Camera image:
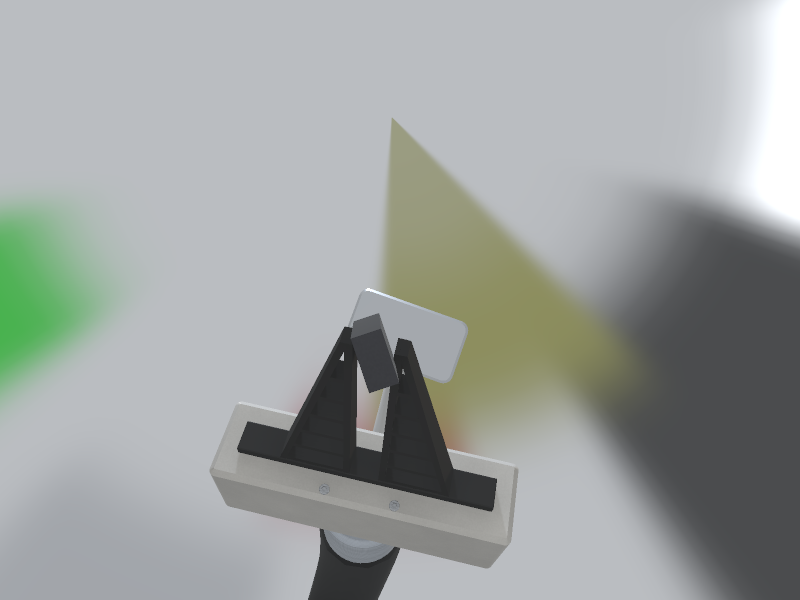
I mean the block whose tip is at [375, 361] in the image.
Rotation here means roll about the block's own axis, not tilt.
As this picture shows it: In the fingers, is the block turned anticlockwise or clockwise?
anticlockwise

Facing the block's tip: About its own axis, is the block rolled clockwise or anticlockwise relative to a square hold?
anticlockwise

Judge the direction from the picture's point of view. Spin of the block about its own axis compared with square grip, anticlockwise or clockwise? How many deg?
30 degrees anticlockwise
